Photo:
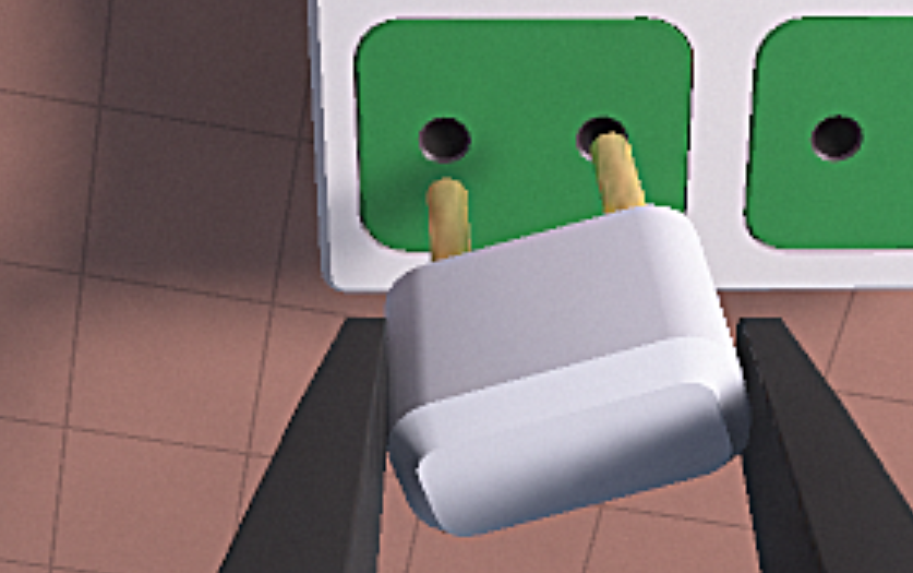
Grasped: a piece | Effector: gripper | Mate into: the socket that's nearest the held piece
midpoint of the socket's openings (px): (523, 140)
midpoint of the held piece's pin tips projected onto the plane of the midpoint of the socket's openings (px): (524, 118)
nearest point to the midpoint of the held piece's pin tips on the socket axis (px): (525, 191)
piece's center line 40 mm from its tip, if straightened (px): (541, 411)

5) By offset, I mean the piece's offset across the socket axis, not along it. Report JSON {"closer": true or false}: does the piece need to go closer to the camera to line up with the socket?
{"closer": false}

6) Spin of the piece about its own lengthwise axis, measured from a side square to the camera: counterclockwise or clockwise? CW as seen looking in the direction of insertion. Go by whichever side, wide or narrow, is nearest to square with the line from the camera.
counterclockwise

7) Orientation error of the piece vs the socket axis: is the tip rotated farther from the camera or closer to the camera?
closer

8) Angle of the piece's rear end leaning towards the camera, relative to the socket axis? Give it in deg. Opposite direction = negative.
-6

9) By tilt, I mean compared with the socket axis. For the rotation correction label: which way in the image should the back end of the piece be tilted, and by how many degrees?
Left, 4°

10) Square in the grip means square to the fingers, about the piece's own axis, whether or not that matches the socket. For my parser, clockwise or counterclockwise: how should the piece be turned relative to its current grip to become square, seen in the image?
clockwise

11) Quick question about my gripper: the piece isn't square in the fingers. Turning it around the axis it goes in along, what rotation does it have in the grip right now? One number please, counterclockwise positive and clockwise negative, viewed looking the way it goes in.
16°

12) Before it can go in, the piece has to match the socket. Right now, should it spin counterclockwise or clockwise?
clockwise

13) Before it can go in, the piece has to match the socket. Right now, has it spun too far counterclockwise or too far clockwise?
counterclockwise
